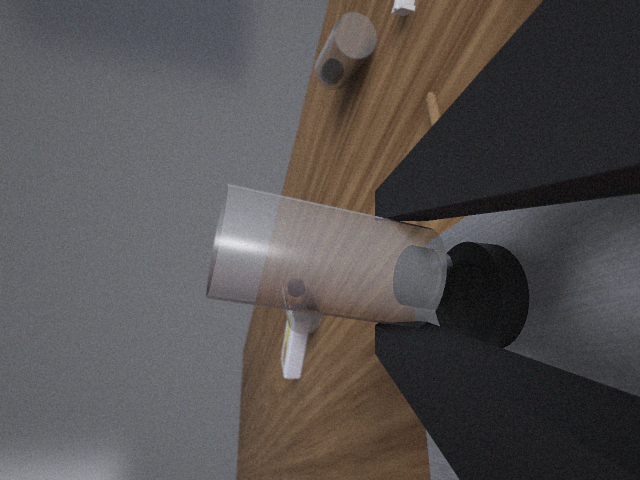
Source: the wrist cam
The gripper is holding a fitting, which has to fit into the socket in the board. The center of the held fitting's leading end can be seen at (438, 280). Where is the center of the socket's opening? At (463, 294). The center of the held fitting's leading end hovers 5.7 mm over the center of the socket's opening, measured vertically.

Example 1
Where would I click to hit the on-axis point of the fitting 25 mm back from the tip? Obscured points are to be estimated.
(352, 265)
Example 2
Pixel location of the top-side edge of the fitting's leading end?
(441, 252)
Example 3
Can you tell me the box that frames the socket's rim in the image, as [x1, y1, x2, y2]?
[443, 260, 486, 329]
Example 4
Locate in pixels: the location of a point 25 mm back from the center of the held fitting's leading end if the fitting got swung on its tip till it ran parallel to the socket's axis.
(352, 274)
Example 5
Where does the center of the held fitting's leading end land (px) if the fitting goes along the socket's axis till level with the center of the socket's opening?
(456, 281)
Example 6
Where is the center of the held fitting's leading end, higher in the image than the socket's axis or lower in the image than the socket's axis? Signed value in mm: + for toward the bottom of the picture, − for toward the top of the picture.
-3.3
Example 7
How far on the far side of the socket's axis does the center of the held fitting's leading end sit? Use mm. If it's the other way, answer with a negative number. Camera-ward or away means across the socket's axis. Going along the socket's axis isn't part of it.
3.3
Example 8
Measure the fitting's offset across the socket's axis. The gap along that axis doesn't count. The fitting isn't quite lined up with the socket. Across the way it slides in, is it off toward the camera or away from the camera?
away
